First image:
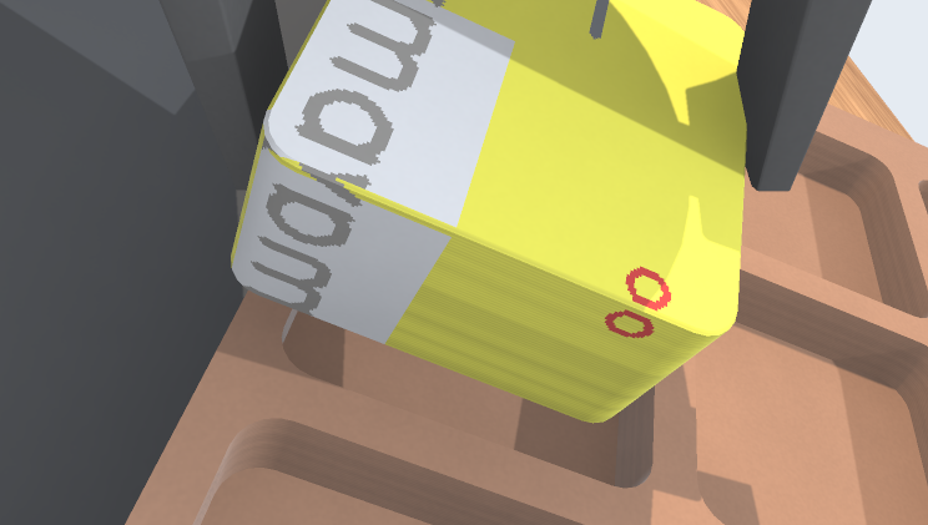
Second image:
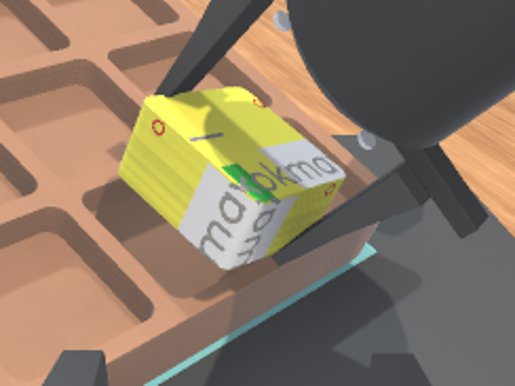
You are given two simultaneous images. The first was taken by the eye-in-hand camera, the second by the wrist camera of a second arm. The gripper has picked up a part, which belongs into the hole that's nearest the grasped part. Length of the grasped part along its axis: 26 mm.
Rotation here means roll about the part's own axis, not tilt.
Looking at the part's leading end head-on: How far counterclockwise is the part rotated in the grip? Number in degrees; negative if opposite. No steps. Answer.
13
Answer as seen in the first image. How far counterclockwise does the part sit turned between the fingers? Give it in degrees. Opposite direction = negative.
-13
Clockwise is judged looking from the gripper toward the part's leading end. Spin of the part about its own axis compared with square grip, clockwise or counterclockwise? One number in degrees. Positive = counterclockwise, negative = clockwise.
-13
